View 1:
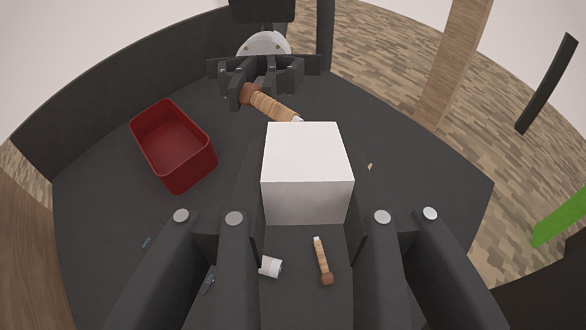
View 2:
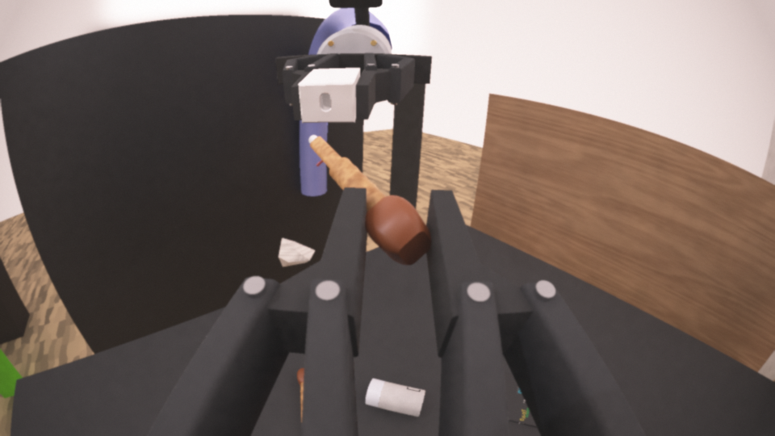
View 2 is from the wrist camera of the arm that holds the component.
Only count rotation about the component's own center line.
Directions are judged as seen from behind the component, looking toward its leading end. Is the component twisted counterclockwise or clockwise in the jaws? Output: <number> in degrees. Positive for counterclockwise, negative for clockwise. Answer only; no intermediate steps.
30
